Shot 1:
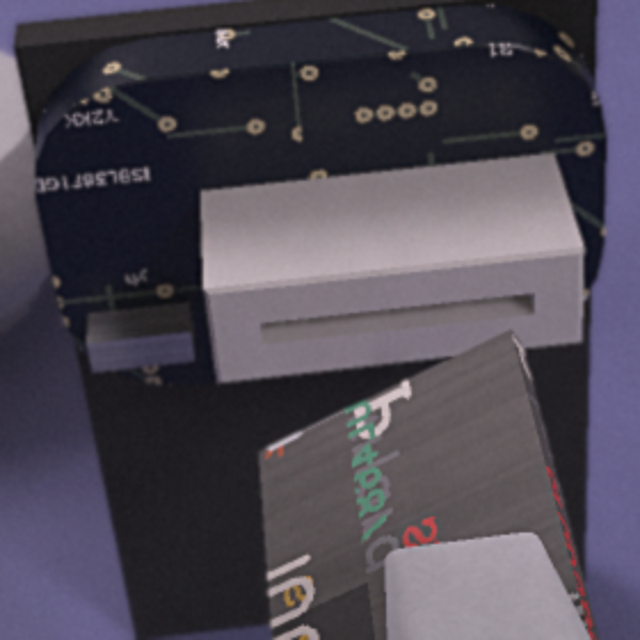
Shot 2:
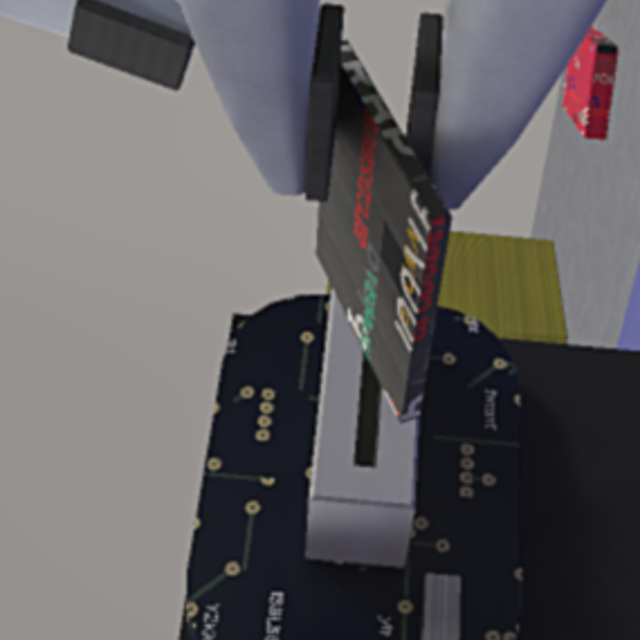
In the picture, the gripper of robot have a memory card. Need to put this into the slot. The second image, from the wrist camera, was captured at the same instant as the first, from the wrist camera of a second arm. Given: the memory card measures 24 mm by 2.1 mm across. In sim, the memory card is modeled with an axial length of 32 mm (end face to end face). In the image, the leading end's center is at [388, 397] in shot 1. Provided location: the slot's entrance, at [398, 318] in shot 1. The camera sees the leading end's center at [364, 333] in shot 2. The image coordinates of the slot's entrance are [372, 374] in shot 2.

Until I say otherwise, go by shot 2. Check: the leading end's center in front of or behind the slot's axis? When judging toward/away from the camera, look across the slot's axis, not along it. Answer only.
In front
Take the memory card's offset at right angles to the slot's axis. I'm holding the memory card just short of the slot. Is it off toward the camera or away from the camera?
It's off toward the camera.
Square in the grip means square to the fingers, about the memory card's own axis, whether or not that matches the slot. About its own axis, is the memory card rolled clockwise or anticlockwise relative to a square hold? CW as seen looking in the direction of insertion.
Anticlockwise
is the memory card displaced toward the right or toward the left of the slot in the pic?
toward the left
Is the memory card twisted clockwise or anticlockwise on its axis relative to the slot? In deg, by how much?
Anticlockwise, 27°
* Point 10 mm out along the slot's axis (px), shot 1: [412, 401]
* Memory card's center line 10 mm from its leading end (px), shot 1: [403, 490]
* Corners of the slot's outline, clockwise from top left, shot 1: [259, 323], [534, 292], [534, 314], [261, 344]
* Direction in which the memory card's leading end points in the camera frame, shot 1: [-0.10, -0.54, 0.84]
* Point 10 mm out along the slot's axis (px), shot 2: [378, 322]
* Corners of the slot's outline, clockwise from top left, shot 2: [368, 289], [389, 291], [376, 468], [353, 465]
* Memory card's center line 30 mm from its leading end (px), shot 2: [385, 139]
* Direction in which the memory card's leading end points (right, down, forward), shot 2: [-0.06, 0.66, 0.75]
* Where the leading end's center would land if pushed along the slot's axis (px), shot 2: [359, 387]
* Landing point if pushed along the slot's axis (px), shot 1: [375, 310]
